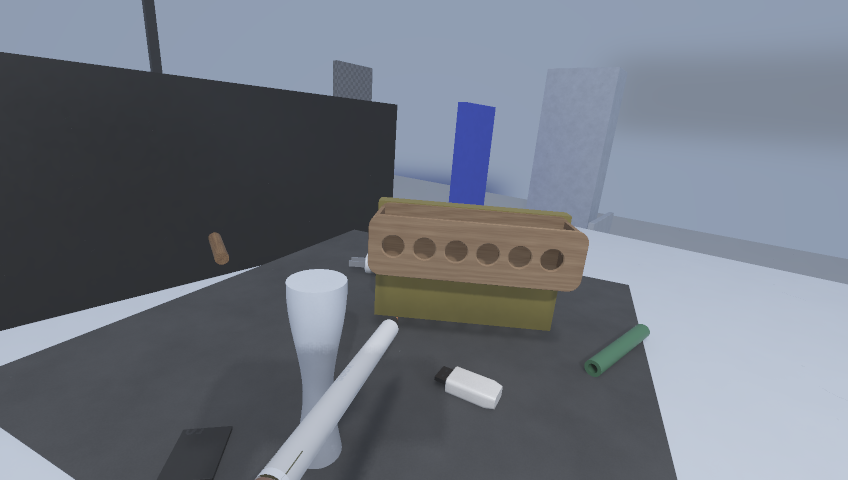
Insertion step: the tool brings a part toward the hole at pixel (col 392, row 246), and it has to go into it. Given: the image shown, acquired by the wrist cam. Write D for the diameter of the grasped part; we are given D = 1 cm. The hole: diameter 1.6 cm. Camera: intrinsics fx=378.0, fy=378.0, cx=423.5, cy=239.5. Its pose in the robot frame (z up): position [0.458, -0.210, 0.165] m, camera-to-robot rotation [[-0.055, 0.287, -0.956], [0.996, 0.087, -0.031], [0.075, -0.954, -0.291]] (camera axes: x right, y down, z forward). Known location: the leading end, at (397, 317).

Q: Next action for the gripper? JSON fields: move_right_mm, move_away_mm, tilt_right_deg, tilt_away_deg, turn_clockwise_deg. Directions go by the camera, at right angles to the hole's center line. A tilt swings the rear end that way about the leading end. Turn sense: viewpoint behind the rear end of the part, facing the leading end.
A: {"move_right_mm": -17.3, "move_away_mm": -20.2, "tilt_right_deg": 10, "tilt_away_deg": 4, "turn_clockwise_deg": 0}

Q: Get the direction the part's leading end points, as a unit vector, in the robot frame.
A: [-0.98, 0.15, -0.11]

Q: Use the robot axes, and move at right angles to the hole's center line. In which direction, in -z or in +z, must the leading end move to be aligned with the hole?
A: +z

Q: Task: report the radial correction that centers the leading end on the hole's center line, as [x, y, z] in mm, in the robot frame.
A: [0.0, -11.9, 23.8]

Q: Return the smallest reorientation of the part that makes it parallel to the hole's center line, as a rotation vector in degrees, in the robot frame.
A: [0, 6, 9]

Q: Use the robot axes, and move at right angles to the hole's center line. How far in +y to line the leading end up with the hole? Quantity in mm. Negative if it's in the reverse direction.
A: -11.9
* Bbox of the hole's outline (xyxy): [381, 235, 403, 256]
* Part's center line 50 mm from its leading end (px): (368, 357)
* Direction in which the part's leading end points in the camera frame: [0.20, -0.16, 0.97]
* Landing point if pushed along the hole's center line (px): (407, 278)
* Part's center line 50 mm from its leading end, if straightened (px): (384, 370)
